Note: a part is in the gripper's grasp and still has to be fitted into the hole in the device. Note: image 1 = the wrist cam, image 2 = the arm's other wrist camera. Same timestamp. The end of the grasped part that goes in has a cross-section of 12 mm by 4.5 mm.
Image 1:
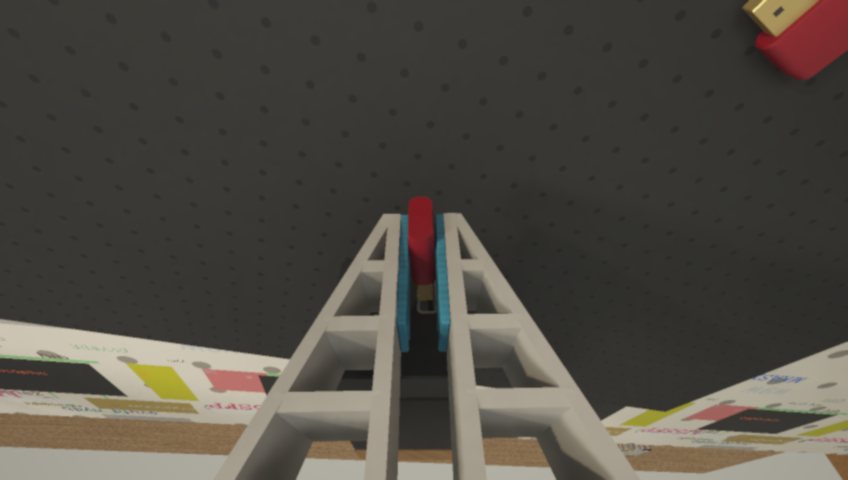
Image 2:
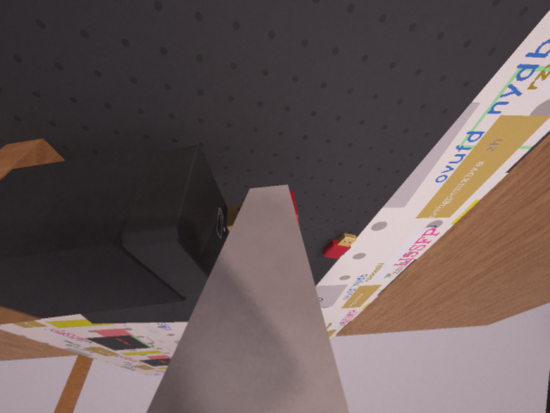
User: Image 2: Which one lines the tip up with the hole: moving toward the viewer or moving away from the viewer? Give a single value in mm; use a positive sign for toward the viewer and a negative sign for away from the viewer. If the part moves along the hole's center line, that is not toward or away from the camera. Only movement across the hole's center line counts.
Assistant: 0.0
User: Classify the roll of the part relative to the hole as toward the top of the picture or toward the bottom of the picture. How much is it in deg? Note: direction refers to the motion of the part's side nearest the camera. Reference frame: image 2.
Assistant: 1° down
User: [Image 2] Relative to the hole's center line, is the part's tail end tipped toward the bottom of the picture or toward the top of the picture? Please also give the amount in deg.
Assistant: 2° up
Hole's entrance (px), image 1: [427, 294]
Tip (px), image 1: [425, 285]
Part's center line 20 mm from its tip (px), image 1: [422, 244]
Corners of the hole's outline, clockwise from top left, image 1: [420, 280], [434, 279], [435, 310], [419, 310]
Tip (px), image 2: [228, 218]
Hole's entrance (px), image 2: [220, 222]
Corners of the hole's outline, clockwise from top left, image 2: [219, 208], [222, 215], [220, 237], [217, 230]
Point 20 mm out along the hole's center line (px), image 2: [263, 216]
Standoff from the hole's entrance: 4.1 mm
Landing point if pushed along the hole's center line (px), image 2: [219, 220]
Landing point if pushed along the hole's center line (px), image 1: [425, 292]
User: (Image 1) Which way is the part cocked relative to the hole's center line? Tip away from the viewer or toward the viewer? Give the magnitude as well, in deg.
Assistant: 1° toward
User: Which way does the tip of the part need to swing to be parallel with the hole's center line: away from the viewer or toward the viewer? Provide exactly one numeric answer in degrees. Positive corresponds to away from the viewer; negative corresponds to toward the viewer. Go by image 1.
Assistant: +1
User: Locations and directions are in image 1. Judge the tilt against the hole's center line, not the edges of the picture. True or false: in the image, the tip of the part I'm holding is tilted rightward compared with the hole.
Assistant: True
